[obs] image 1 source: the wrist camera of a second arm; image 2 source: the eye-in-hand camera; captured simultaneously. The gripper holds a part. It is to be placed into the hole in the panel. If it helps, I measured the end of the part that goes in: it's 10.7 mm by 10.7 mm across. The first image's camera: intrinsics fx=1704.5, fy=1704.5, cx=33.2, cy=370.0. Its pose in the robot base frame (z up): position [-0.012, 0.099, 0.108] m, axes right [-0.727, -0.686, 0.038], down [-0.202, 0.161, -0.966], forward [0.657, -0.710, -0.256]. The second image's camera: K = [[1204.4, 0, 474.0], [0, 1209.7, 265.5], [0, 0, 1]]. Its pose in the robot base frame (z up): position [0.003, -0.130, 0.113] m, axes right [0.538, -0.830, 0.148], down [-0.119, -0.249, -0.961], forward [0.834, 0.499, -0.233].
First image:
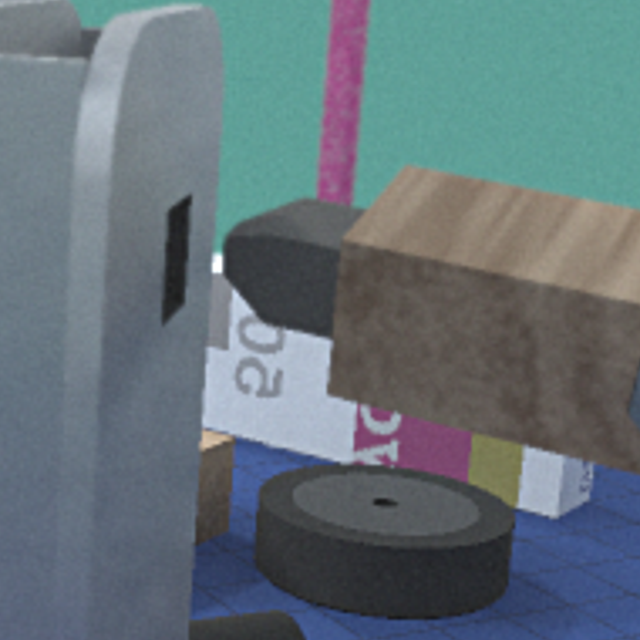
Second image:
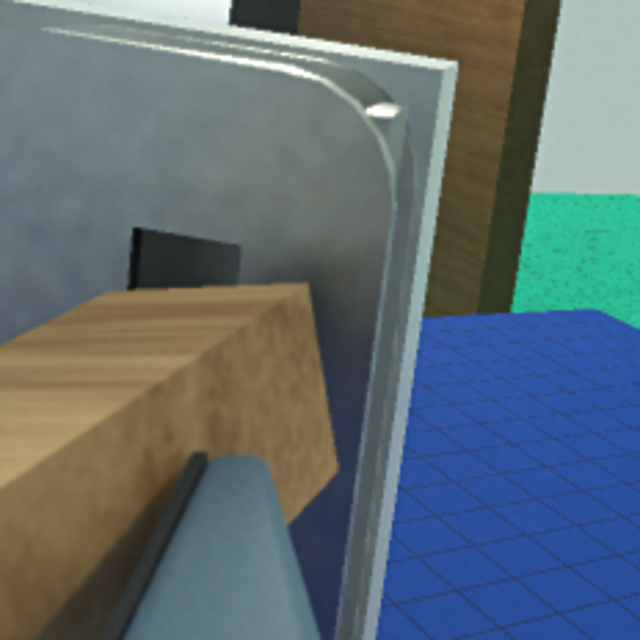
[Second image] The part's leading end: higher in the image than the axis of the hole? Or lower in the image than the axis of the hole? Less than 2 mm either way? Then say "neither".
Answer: lower
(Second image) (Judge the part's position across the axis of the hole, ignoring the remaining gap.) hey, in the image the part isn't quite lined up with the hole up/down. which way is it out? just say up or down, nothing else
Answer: down
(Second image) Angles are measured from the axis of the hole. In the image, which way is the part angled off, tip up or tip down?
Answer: Tip up
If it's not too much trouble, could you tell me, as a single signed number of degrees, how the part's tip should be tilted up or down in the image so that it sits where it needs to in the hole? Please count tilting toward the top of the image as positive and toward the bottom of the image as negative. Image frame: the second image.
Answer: -4°
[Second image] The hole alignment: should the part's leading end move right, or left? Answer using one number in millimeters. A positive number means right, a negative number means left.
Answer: -13.4
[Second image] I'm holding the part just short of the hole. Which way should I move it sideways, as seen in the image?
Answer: Left.
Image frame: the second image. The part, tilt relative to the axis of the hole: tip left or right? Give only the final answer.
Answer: right
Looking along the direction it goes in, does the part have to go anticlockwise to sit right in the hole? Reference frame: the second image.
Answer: No
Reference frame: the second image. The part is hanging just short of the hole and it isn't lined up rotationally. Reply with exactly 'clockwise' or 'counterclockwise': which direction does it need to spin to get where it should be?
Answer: clockwise
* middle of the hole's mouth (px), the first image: (176, 259)
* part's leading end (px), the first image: (230, 247)
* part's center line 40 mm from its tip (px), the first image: (597, 329)
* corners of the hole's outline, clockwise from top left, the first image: (167, 209), (192, 192), (185, 304), (160, 328)
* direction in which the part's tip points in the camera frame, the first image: [-0.88, -0.24, 0.41]
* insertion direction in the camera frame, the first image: [-0.96, -0.11, 0.26]
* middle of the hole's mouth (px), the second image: (181, 290)
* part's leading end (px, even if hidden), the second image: (295, 327)
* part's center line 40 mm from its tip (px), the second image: (64, 495)
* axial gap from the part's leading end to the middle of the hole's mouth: 3.2 mm
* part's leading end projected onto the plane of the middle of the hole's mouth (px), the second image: (302, 318)
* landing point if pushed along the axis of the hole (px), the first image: (201, 244)
